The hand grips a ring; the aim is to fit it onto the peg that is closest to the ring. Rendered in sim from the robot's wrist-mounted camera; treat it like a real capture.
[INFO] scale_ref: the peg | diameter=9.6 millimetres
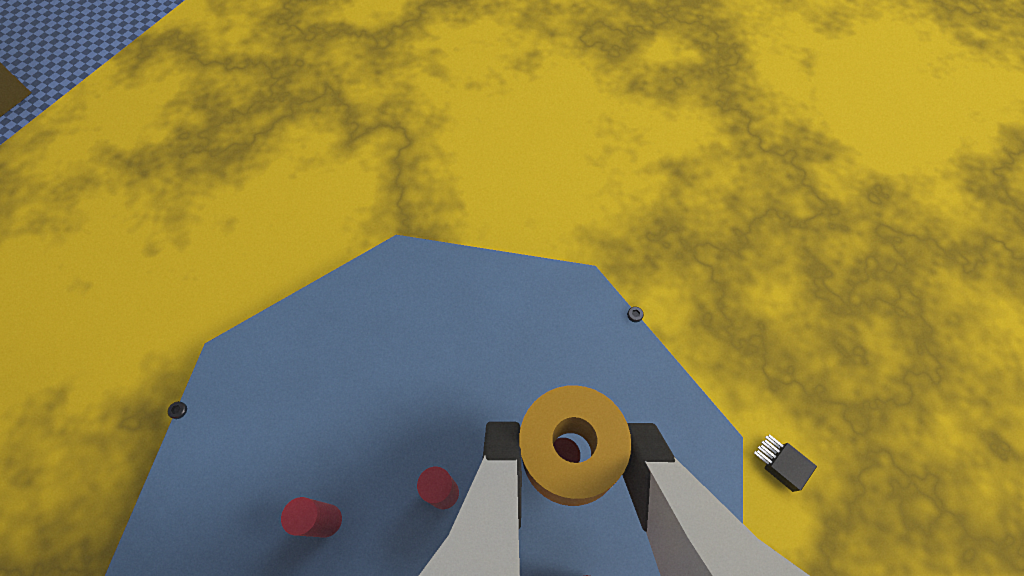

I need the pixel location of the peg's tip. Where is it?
(563, 454)

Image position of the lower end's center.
(571, 453)

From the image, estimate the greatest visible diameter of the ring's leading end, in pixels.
102

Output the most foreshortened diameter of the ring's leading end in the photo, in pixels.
97

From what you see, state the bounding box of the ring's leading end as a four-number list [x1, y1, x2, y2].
[522, 404, 620, 505]

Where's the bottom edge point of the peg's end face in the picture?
(564, 472)

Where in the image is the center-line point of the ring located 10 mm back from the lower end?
(572, 446)

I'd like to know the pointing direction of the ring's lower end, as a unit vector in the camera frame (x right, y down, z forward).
[0.05, 0.44, 0.90]

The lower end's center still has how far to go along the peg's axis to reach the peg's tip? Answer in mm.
Unclear from nearly end-on: roughly 0 to 15 mm. A side view would help.

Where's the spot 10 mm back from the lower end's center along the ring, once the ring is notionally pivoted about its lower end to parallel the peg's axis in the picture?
(575, 447)

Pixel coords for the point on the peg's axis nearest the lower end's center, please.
(565, 451)

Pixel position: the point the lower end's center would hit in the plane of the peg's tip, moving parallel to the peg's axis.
(569, 456)

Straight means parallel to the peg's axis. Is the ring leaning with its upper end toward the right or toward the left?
Its upper end is leaning toward the left.

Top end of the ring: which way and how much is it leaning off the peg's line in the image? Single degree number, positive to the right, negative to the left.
-3.2°

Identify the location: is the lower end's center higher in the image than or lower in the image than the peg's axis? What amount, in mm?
0.5 mm lower

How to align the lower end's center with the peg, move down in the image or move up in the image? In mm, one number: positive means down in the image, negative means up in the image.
-0.5

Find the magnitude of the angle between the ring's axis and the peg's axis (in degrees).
3.3
